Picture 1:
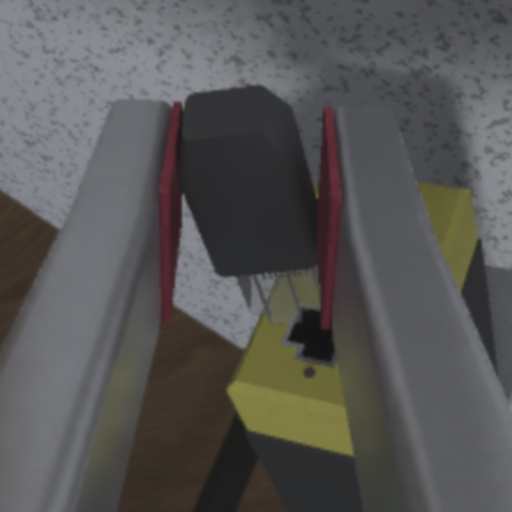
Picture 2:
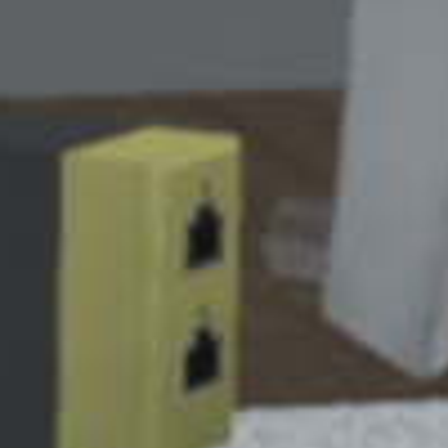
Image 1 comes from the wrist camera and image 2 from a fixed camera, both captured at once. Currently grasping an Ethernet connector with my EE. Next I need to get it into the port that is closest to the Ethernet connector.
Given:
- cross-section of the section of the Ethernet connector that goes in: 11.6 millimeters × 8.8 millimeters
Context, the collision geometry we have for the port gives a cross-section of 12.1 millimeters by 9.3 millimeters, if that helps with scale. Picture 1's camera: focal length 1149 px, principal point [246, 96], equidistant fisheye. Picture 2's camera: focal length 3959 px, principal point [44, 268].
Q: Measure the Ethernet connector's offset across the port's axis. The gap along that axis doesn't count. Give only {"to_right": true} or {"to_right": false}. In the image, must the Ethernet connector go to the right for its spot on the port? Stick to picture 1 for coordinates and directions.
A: {"to_right": true}
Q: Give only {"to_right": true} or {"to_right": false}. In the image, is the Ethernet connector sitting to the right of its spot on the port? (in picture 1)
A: {"to_right": false}
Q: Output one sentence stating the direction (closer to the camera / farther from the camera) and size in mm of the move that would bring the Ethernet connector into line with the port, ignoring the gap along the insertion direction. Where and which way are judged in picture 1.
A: Move it 2.0 mm closer to the camera.
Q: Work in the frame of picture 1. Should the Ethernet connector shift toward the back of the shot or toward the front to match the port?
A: Toward the front
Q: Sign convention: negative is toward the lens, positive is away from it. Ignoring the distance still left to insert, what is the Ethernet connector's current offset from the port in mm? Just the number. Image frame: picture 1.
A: 2.0
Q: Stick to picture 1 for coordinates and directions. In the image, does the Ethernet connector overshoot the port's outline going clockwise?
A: No.
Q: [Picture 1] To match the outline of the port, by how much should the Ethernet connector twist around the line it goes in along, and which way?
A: Clockwise, 20.4°.
